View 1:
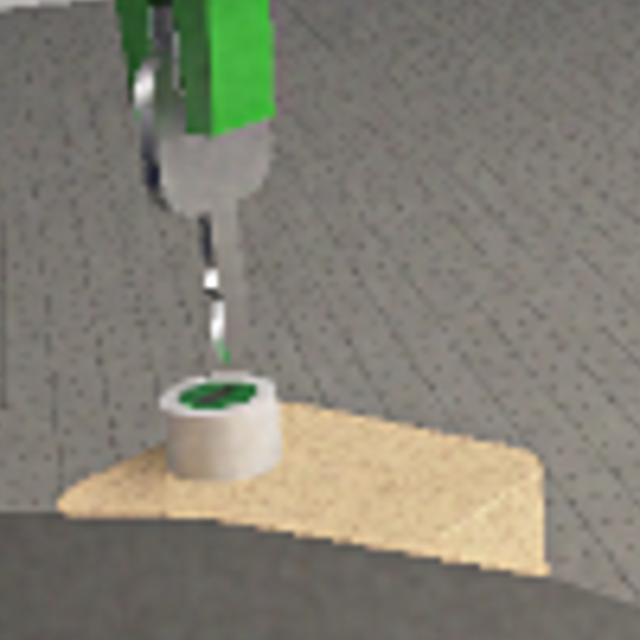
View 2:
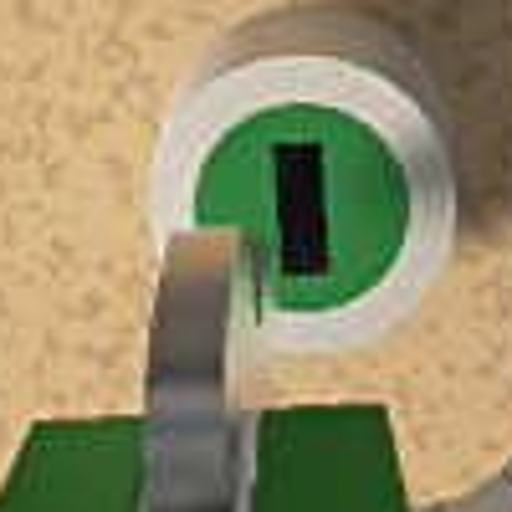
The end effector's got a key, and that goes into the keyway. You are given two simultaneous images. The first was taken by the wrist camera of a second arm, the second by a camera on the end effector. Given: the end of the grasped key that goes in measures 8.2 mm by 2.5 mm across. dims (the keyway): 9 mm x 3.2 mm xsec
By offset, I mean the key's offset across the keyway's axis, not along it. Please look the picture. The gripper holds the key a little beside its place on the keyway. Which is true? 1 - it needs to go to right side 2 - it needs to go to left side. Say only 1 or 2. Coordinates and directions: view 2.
1
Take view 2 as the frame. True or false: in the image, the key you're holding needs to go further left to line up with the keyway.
False
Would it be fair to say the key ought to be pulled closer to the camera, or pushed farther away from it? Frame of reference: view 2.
pulled
